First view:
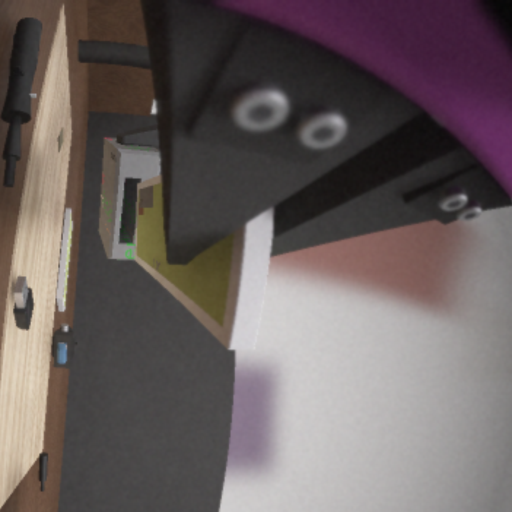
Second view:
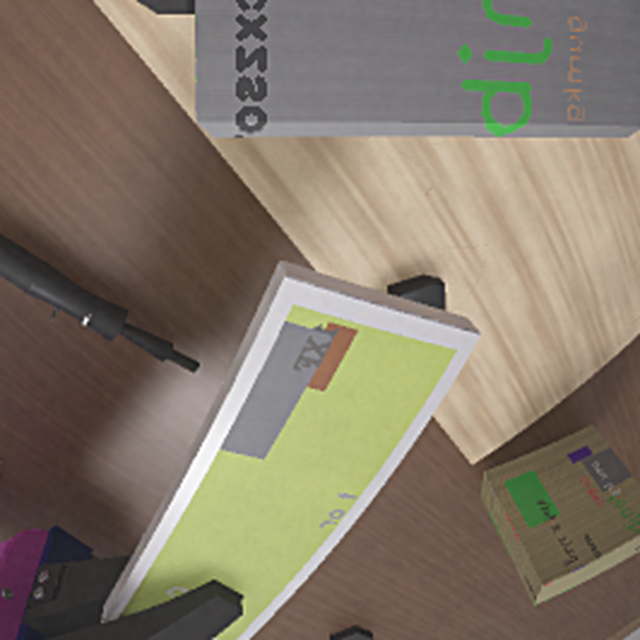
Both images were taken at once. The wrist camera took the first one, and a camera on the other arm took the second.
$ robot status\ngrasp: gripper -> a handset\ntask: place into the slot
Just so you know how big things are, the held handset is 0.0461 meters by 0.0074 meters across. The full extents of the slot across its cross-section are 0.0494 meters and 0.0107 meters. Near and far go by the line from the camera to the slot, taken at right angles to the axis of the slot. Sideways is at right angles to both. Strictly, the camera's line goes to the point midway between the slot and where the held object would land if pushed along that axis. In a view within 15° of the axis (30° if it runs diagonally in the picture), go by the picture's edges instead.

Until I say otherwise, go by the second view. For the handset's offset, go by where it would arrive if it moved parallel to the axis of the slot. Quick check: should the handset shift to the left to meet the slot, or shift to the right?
It should shift to the right.

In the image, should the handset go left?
No

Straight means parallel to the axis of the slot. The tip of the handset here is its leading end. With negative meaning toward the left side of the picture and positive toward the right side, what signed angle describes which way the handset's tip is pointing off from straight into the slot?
+20.1°

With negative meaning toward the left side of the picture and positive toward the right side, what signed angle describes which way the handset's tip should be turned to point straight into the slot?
-20.1°

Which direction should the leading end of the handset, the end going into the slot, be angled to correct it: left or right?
left
